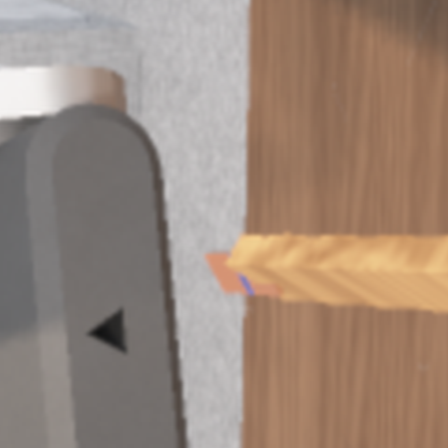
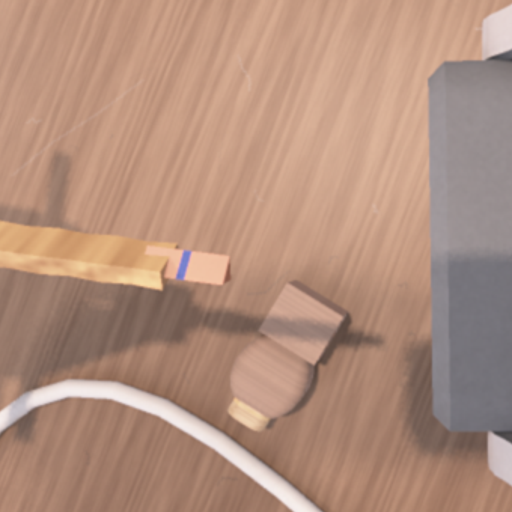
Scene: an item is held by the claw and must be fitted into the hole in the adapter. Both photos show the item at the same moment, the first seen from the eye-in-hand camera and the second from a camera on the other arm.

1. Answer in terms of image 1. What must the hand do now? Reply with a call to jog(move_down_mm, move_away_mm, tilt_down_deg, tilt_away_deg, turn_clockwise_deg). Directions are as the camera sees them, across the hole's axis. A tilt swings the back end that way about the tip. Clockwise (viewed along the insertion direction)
jog(3.0, -0.7, -8, 2, -32)
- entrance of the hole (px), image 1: [112, 331]
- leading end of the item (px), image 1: [223, 266]
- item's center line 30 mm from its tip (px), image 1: [421, 273]
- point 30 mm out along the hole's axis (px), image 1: [258, 297]
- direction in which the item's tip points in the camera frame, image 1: [-0.54, 0.01, 0.84]
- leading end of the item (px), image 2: [227, 273]
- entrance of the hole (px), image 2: [430, 245]
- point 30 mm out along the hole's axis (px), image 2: [177, 248]
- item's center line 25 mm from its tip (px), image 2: [25, 247]
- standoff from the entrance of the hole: 24.0 mm
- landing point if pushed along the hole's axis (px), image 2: [430, 271]
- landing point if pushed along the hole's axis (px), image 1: [111, 297]
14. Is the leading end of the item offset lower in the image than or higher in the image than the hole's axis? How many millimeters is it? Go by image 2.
lower, 3.1 mm
